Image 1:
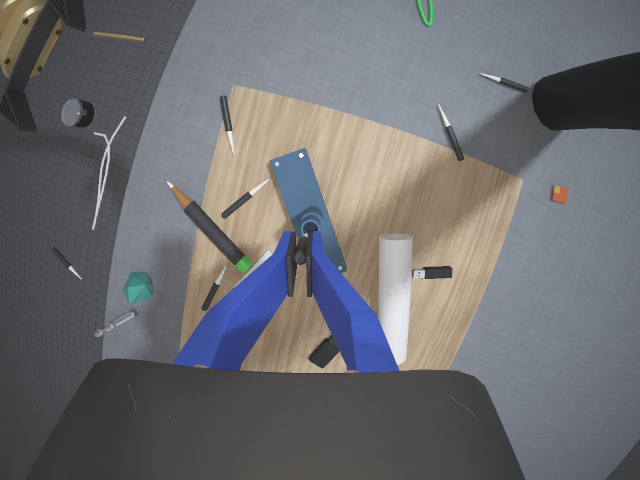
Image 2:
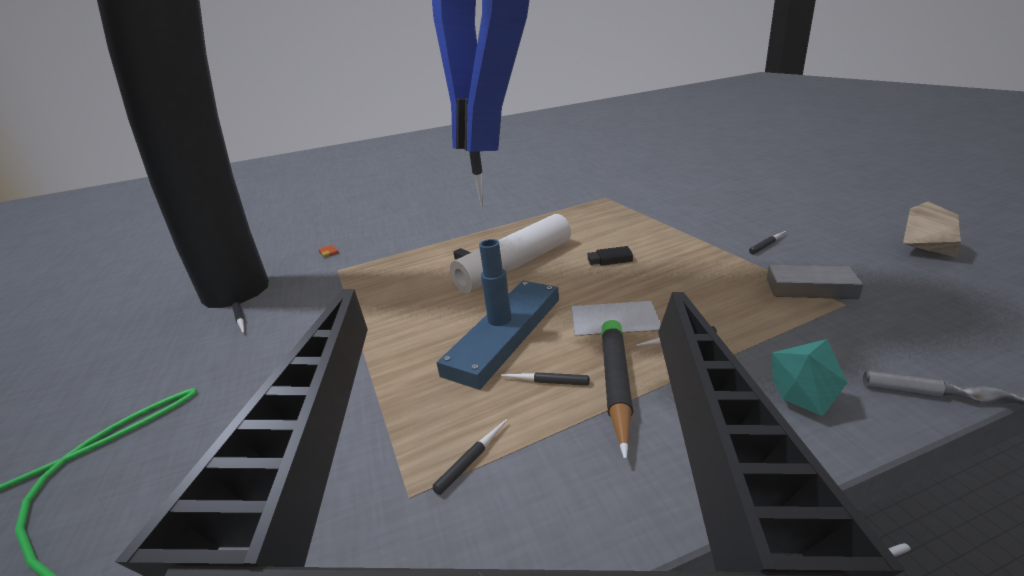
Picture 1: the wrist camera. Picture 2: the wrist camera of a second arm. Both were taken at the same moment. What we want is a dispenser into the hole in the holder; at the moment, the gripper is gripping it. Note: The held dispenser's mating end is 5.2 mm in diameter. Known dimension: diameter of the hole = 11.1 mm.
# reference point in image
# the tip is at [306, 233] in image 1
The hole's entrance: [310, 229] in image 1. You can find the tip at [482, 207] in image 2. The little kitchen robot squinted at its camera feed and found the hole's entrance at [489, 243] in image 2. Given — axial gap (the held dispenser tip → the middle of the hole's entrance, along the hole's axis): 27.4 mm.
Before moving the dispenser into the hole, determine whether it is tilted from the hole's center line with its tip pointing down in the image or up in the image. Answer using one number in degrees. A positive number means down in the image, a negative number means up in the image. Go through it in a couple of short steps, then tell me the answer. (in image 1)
Tip at [306, 233]
50 mm back along its center line: [301, 253]
If it were straight, that would be at [301, 253]
The difference has a component of 0.0 px down in the image
At about 1.94 px/mm, that's 0.0 / 1.94 = 0.0 mm
Its back end leans asin(0.0 / 50) = 0° that way
Answer: 0
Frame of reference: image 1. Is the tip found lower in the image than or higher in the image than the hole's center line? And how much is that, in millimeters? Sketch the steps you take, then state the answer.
Tip at [306, 233], hole at [310, 229]
Gap along the axis ≈ 27.4 mm
Pushed straight in, it lands at [308, 225]
Its miss has a component of 3.4 px up in the image
Scale that way ≈ 1.36 px/mm
Offset = 3.4 / 1.36 = 2.5 mm
Answer: 2.5 mm higher
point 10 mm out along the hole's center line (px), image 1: [309, 232]
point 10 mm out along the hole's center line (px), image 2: [487, 229]
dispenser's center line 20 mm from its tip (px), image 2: [478, 178]
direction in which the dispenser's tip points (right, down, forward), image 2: [0.10, 0.87, 0.48]
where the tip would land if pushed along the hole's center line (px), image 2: [487, 245]
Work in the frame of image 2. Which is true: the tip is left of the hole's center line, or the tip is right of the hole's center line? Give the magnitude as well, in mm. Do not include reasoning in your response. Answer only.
1.1 mm left
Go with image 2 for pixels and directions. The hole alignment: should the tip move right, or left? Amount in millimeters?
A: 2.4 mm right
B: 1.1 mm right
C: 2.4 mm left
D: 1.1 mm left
B
